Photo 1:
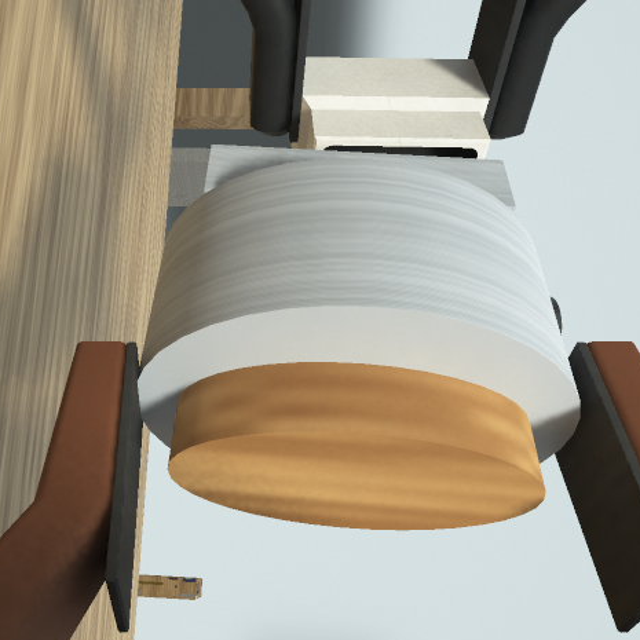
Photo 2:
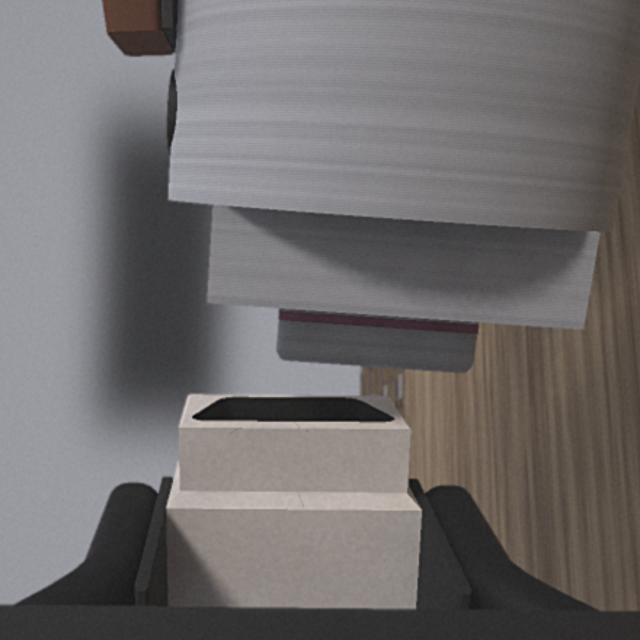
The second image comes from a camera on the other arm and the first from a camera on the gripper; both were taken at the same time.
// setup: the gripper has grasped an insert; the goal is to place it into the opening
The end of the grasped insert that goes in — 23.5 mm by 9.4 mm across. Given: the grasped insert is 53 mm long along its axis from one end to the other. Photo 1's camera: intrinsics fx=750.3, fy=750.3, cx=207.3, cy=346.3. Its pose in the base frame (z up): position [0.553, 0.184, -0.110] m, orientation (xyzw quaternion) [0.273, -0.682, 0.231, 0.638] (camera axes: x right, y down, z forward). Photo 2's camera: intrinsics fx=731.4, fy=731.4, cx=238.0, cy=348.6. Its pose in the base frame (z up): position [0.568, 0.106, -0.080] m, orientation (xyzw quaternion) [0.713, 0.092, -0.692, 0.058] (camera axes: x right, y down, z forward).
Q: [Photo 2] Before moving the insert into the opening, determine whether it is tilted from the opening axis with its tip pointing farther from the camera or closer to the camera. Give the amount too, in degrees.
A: closer, 0.6°
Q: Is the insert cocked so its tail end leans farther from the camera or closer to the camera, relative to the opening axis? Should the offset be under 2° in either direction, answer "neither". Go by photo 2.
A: neither
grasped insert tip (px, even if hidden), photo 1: (341, 193)
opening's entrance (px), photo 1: (394, 175)
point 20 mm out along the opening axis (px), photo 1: (413, 256)
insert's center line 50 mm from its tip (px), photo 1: (351, 464)
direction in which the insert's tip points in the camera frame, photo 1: [0.10, -0.74, 0.66]
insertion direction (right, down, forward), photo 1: [0.03, -0.75, 0.67]
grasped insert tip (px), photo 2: (368, 358)
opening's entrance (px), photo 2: (291, 408)
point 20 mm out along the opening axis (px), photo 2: (294, 251)
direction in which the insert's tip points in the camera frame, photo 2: [-0.07, 0.98, 0.21]
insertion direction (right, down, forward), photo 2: [0.00, 0.98, 0.21]
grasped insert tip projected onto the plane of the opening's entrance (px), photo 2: (366, 411)
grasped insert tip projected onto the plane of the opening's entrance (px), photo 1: (338, 168)
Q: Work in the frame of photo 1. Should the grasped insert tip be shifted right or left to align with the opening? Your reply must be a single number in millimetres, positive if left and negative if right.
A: -8.6
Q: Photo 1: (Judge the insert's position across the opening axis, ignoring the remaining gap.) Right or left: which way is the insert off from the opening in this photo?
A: It's off to the left.
